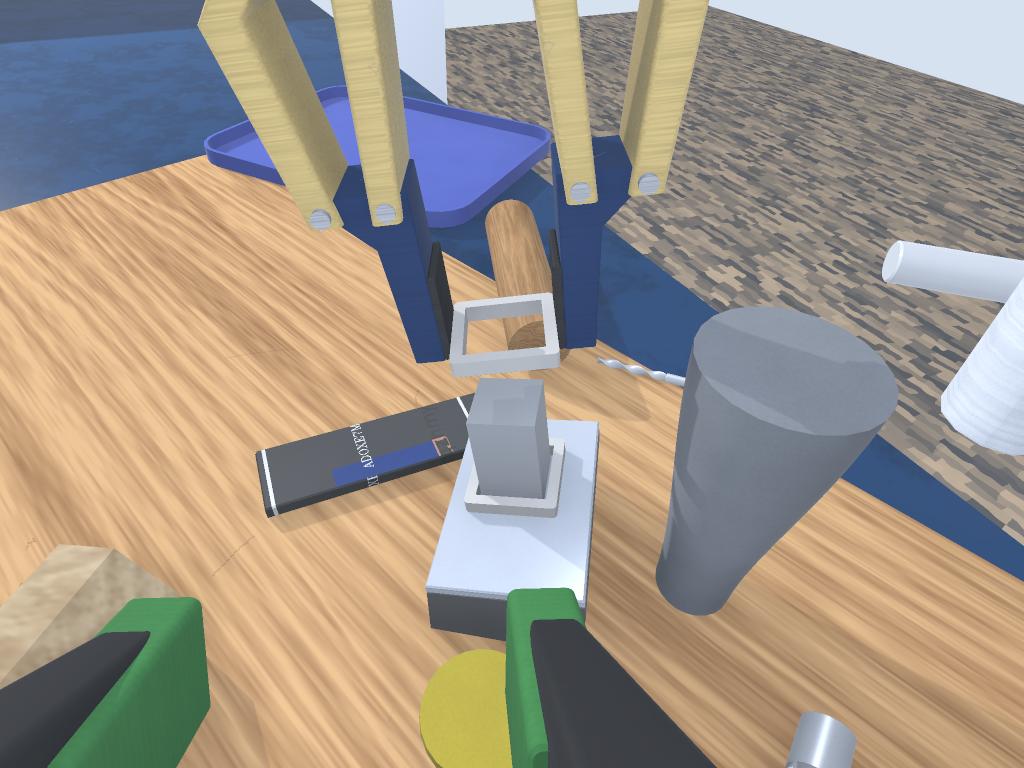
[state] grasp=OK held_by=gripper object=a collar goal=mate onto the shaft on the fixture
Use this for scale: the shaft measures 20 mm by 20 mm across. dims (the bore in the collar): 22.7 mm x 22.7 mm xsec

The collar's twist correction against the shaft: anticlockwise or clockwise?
The twist correction is clockwise.
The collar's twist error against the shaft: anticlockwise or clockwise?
The twist error is anticlockwise.
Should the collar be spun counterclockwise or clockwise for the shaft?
Clockwise
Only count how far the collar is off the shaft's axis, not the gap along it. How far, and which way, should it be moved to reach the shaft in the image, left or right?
2.5 mm left
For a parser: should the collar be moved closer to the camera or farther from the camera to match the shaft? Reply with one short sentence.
It should be moved closer to the camera.
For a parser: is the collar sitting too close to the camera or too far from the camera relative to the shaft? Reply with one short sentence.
It is too far from the camera.
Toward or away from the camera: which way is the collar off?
Away from the camera
